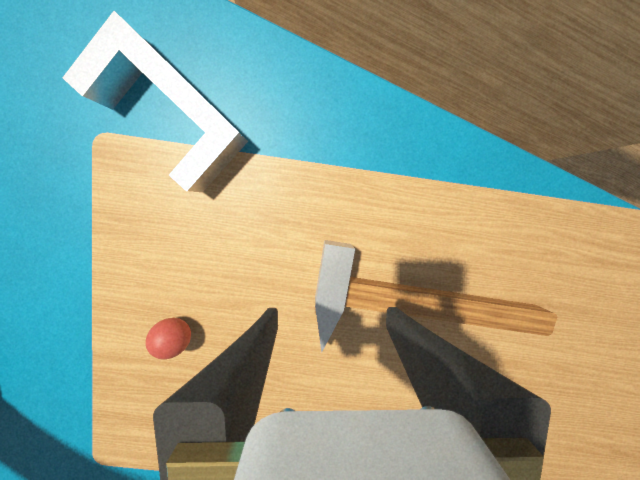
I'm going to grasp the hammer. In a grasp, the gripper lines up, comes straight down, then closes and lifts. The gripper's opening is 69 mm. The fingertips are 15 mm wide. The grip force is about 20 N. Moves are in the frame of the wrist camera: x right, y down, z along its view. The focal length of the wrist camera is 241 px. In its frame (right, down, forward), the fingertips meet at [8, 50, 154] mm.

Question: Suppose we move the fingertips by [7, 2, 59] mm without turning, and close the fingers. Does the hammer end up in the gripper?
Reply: No

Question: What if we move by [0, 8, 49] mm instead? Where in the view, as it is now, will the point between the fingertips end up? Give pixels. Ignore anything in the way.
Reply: [329, 308]

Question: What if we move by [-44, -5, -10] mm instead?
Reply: [259, 315]

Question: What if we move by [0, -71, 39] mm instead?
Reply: [329, 213]

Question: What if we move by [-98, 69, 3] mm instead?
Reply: [181, 422]

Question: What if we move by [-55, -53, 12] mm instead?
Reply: [251, 235]

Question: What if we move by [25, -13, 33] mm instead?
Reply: [362, 287]

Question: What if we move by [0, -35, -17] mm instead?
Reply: [333, 266]
